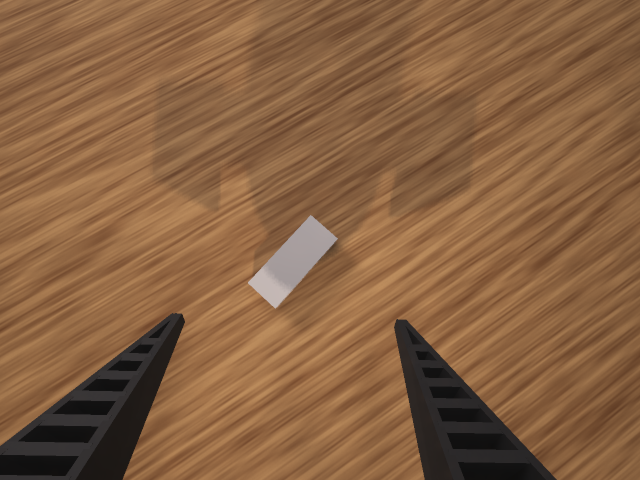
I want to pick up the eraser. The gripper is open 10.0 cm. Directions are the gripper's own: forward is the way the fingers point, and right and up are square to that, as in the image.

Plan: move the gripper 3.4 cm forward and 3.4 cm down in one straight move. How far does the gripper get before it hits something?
About 3.8 cm
